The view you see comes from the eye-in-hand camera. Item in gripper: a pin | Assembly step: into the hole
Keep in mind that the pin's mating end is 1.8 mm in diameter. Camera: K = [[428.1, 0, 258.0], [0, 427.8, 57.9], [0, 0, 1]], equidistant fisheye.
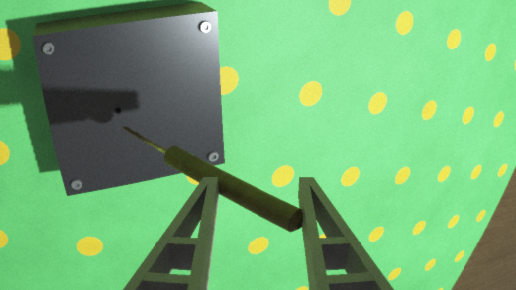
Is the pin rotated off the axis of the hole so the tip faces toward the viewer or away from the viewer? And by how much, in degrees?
Toward, 4°
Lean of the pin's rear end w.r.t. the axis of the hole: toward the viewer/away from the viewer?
Away
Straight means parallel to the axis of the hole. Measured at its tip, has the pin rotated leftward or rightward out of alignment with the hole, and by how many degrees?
Leftward, 25°
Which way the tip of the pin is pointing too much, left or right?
It points too much to the left.
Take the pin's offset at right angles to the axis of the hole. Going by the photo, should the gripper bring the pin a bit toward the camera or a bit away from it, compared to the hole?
A bit toward the camera, 3 mm.
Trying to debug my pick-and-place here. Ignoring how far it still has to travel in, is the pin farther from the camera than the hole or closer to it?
Farther
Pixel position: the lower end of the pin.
(122, 126)
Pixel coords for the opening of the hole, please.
(118, 110)
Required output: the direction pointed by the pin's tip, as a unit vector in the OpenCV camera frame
[-0.77, -0.21, 0.61]
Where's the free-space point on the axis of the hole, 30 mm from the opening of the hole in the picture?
(129, 146)
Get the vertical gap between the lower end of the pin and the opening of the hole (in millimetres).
7 mm
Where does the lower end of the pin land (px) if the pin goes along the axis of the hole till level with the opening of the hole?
(119, 118)
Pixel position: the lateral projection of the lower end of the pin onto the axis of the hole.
(120, 118)
